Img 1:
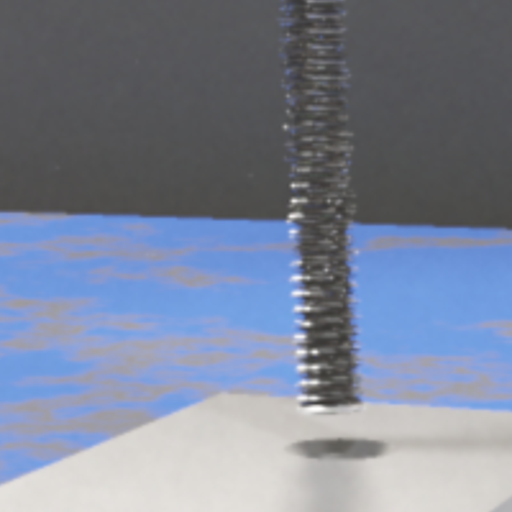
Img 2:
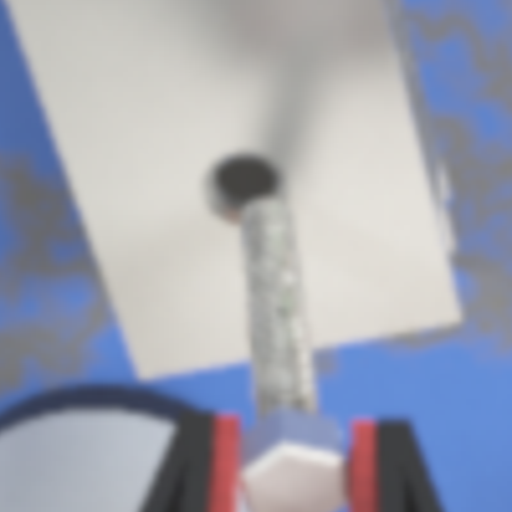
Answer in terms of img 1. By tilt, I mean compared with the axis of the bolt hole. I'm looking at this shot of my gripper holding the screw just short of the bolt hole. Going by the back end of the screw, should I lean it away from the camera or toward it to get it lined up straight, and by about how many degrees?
Toward the camera, 5°
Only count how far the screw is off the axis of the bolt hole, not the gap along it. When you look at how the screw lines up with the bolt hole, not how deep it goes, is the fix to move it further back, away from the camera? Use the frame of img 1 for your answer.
No
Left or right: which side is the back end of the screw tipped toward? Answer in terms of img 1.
Left
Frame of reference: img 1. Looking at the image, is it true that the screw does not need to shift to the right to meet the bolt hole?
No
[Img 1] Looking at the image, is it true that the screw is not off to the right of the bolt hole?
Yes
